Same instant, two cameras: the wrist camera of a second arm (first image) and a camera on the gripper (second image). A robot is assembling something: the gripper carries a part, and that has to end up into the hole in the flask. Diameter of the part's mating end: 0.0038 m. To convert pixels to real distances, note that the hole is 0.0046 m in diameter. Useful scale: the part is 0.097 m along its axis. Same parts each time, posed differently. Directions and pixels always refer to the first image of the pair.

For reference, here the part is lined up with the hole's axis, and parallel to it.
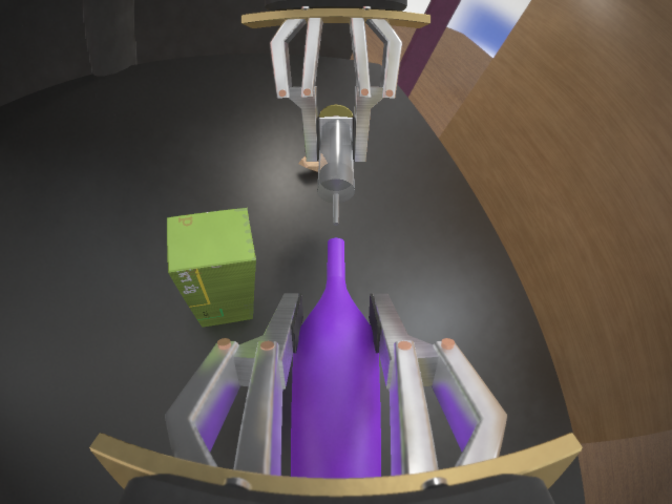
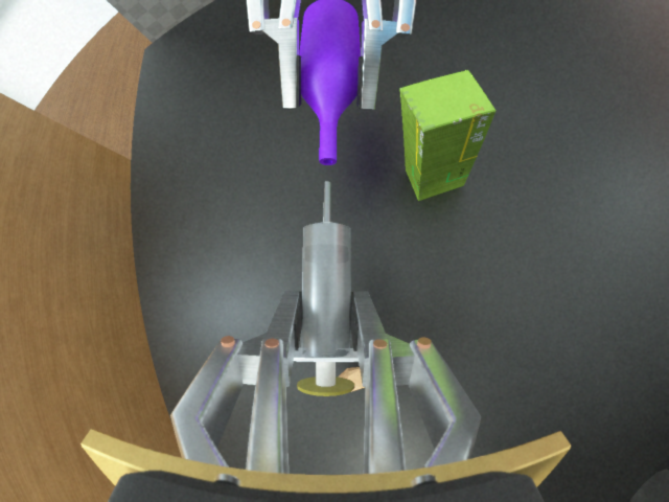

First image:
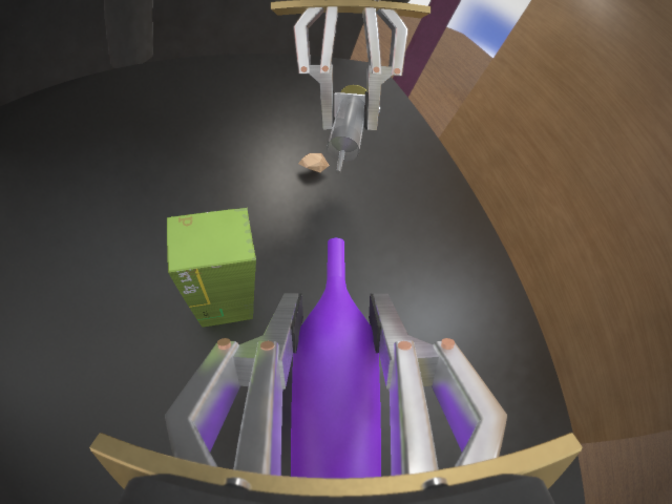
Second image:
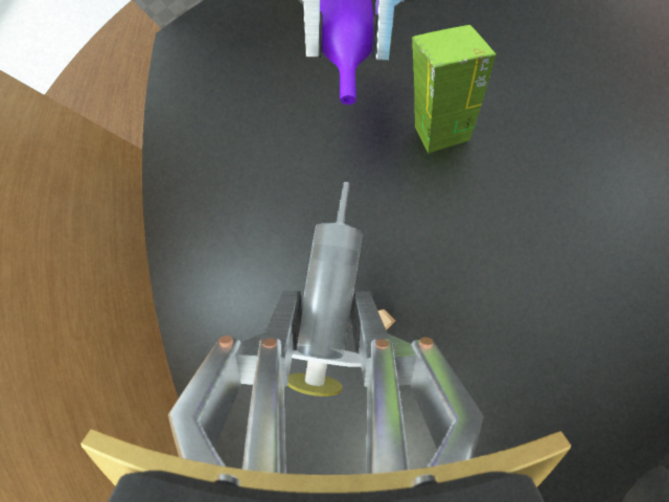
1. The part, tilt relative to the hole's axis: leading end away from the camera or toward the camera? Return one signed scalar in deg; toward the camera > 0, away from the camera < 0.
2
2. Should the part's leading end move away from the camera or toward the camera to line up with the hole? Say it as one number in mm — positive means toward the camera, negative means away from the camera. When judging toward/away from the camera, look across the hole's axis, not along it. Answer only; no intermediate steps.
0.0
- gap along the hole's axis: 50.3 mm

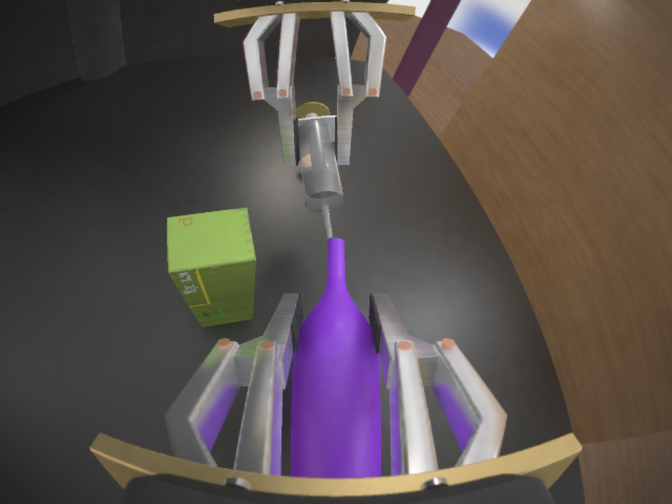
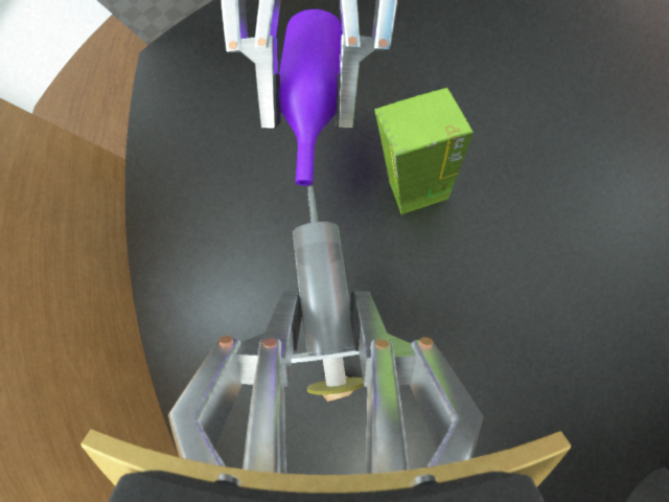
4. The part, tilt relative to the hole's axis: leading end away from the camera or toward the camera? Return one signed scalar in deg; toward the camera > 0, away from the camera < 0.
-7
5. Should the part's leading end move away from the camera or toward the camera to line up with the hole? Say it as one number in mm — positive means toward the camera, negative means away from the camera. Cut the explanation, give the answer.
0.6
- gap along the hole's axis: 2.2 mm

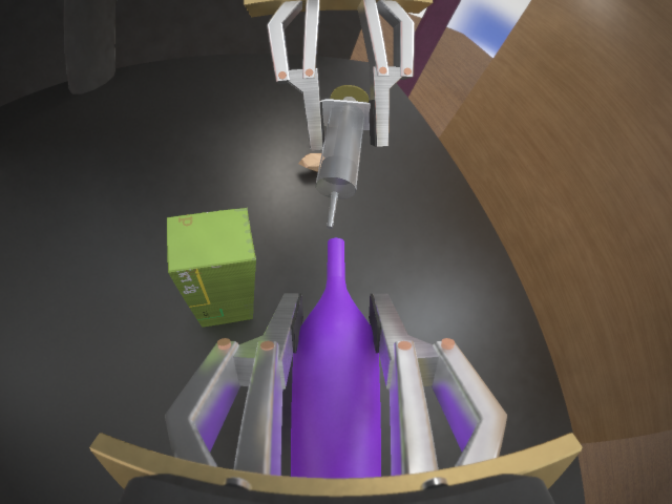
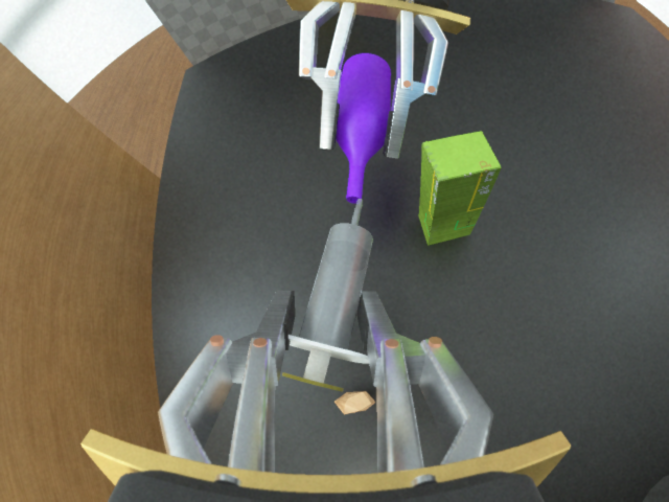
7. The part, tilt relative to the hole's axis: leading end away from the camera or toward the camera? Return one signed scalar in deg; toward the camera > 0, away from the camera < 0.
-9
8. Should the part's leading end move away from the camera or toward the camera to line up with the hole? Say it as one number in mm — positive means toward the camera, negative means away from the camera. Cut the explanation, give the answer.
-8.1
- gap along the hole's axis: 3.9 mm
